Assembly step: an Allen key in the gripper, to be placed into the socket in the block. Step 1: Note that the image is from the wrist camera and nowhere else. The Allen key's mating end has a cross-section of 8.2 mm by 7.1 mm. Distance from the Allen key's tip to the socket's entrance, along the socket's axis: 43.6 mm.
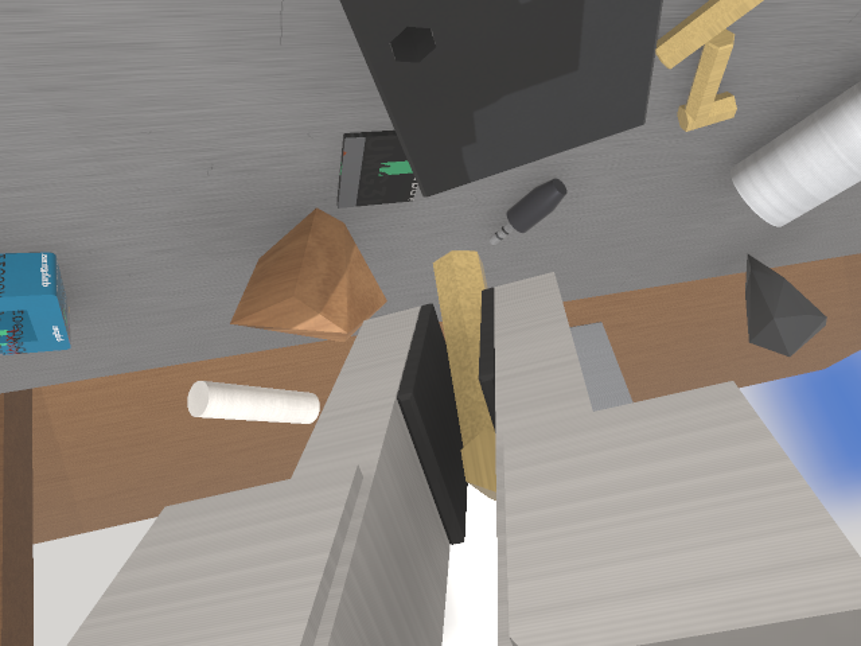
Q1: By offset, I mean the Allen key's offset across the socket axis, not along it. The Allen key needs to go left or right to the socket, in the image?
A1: Right

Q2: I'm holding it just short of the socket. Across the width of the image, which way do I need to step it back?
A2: To the right.

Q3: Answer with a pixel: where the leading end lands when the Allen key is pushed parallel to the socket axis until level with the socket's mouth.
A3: (395, 55)

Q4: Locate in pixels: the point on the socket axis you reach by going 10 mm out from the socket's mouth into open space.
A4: (426, 87)

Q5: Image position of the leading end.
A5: (457, 260)

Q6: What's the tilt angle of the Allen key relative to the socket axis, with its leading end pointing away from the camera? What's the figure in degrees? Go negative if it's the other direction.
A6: 3

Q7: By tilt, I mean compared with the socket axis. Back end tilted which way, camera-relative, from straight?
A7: Toward the camera.

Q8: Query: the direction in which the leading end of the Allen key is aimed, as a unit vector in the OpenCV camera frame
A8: [-0.15, -0.89, 0.44]

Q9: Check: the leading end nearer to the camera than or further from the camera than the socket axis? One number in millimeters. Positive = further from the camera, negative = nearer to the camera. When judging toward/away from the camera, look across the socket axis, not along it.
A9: 1

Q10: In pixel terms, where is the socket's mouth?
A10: (413, 45)

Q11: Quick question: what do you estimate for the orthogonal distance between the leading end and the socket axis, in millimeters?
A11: 4 mm
